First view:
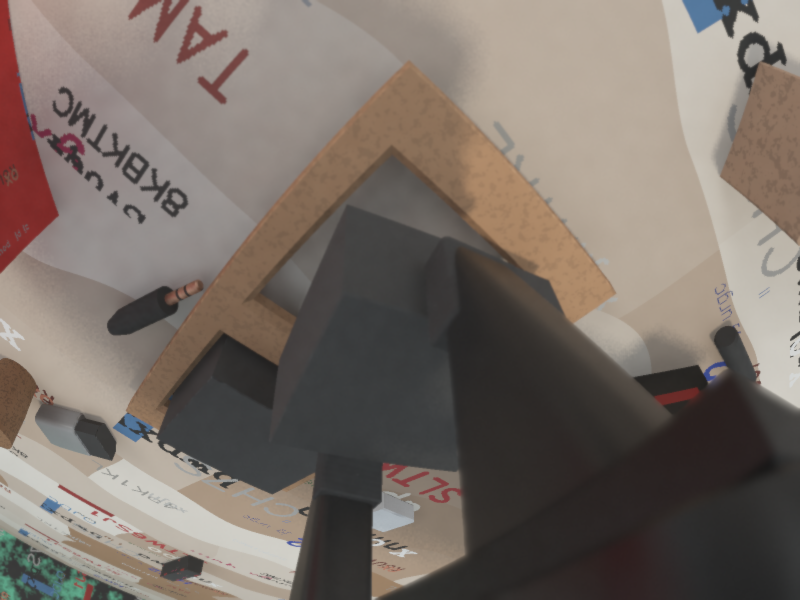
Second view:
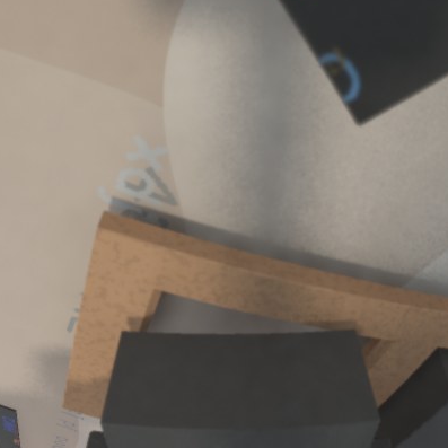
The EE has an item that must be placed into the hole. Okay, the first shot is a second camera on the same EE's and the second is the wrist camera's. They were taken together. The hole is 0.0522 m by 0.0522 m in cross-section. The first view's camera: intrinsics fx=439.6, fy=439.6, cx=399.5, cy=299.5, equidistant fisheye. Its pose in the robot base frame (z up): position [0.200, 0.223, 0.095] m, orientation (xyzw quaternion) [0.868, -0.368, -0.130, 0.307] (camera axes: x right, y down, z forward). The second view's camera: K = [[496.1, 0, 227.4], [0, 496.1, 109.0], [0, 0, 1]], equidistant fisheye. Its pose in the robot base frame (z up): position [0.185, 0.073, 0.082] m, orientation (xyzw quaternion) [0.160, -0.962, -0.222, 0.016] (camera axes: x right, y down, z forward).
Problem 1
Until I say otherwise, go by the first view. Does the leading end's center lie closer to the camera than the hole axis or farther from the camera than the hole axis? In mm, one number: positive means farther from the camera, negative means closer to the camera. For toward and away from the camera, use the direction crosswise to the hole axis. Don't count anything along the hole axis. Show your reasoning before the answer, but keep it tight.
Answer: The first view: leading end at (406, 321), hole at (396, 302)
The second view: leading end at (237, 400), hole at (239, 385)
Let g be the gap along the axis, d the offset away from the first view's camera, and s the offset to the right in the first view
s ≈ 2.5 mm
In the first view it looks 4.5 mm out along the axis: 0.63 g + 0.77 d - 0.01 s = 4.5
In the second view it looks 3.7 mm out along the axis: 0.84 g - 0.23 d - 0.48 s = 3.7
Solving: g = 6.1 mm, d = 0.9 mm
=> +0.9
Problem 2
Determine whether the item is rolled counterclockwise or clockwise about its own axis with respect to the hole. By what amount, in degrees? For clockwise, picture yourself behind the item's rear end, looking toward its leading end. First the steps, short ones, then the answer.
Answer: Across its leading end, its midline runs from (306, 293) to (491, 345)
Matched to the hole, that would run from (323, 269) to (471, 362)
So it's rolled about 19° counterclockwise
=> 19° counterclockwise
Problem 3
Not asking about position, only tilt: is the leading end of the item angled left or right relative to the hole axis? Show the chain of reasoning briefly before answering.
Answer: Leading end at (406, 321)
20 mm back along its center line: (414, 392)
If it were straight, that would be at (407, 387)
The difference has a component of 6.7 px right
At about 4.93 px/mm, that's 6.7 / 4.93 = 1.4 mm
Its rear end leans asin(1.4 / 20) = 4° that way, so its leading end points left
=> left
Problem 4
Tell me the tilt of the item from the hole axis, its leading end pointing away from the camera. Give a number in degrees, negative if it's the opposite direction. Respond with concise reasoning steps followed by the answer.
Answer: If it were straight, the item would be seen about 42° from end-on
It's seen about 47° from end-on
Its rear end leans 47 - 42 = 5° farther from the camera, so its leading end points closer to the camera
=> -5
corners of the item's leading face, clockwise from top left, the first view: (347, 203), (548, 279), (444, 396), (279, 358)
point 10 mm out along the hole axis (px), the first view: (395, 330)
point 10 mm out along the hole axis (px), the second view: (238, 419)
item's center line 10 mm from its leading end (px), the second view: (238, 434)
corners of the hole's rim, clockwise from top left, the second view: (161, 297), (383, 344), (293, 441), (119, 408)
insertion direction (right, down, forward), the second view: [0.04, -0.43, 0.90]
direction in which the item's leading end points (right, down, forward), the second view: [0.00, -0.35, 0.94]
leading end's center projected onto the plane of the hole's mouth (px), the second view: (238, 380)
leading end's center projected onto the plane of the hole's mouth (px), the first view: (406, 305)
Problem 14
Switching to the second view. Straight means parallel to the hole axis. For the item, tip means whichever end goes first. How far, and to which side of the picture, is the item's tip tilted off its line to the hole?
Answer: 2° to the left
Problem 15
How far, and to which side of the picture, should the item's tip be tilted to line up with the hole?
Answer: 2° to the right
